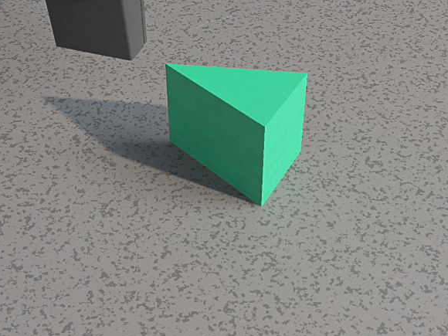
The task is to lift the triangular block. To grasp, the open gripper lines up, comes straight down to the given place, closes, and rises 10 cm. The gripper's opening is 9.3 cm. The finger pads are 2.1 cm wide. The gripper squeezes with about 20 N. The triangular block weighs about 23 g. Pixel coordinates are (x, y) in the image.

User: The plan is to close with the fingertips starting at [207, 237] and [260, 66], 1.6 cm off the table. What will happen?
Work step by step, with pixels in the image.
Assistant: Way in: clear.
The fingers overlap it by 1.7 cm from their tips.
Width at the pads: 3.1 cm
Once gripped, the pads press on it head-on.
Weight: about 23 g
Center of mass: [243, 127], 0.2 cm horizontally from the middle of where it's gripped
The pads can hold that.
Answer: It's held firmly, and lifts cleanly.
